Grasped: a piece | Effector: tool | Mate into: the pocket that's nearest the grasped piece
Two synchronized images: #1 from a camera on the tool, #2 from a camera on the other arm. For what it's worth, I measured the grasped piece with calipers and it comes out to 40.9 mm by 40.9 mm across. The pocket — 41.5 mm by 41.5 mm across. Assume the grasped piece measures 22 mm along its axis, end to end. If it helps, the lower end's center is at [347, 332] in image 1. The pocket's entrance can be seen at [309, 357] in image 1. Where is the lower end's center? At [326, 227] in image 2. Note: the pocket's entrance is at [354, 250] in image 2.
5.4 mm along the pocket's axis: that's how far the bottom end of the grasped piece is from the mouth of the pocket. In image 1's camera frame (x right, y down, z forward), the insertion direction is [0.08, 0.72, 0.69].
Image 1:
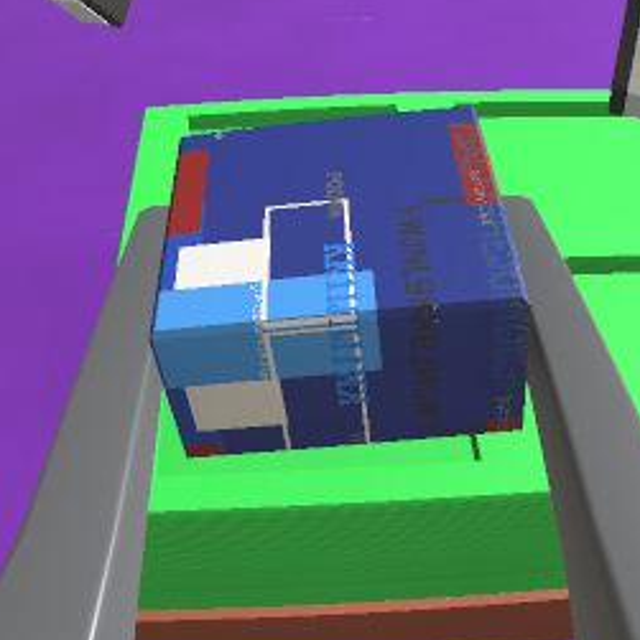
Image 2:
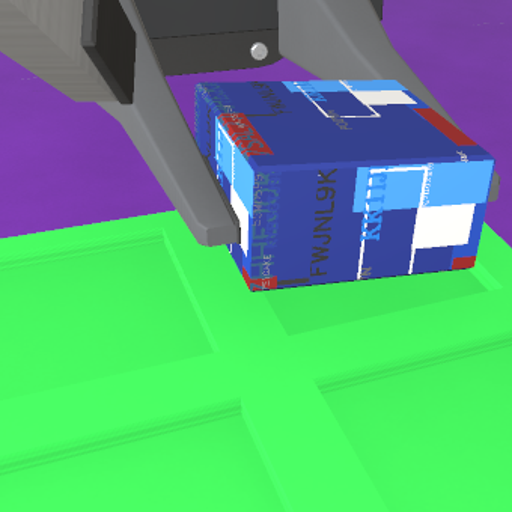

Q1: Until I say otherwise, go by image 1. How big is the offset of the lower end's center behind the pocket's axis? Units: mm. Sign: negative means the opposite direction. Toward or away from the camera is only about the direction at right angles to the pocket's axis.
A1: -1.0
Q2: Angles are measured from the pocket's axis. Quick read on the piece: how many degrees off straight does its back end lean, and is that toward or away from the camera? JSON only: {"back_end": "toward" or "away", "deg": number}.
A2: {"back_end": "toward", "deg": 3}
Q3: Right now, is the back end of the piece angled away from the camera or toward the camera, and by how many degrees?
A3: Toward the camera, 3 degrees
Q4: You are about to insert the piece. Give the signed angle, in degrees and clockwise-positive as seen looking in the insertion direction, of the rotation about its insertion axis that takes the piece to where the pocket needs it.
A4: -2°
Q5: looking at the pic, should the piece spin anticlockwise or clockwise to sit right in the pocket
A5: anticlockwise
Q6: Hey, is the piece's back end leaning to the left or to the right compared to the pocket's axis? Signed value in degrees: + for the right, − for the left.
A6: -5
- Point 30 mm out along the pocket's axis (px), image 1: [301, 173]
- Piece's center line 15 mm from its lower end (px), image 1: [336, 245]
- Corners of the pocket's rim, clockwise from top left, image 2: [219, 217], [404, 186], [503, 287], [288, 336]
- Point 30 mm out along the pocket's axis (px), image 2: [360, 101]
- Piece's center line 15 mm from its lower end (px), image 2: [333, 152]
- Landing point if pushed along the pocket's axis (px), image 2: [326, 252]
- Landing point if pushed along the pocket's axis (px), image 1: [348, 361]
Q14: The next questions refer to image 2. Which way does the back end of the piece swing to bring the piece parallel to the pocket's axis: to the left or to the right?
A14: Left
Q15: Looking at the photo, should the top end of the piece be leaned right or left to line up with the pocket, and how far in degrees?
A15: Left, 4°
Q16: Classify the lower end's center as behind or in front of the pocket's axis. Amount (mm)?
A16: 0.9 mm in front
